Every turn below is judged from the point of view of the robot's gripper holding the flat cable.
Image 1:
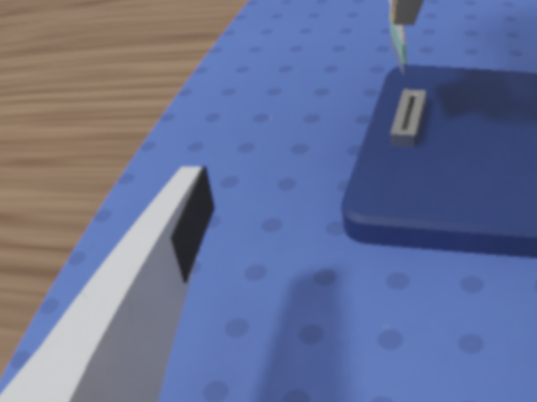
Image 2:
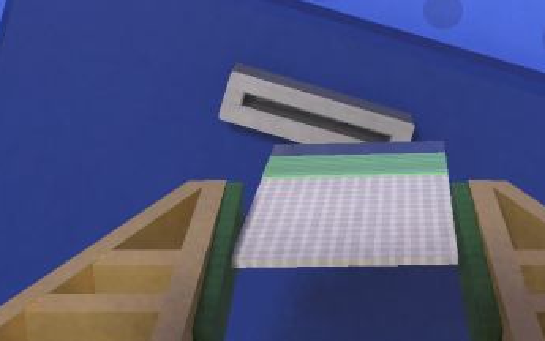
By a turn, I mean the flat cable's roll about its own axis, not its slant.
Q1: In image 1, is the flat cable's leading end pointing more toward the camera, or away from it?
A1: Away
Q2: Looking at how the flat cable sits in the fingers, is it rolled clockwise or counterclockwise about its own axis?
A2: Counterclockwise
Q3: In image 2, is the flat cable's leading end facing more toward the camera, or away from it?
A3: Away
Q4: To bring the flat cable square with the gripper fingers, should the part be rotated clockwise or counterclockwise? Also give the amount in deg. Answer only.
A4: 3 deg clockwise
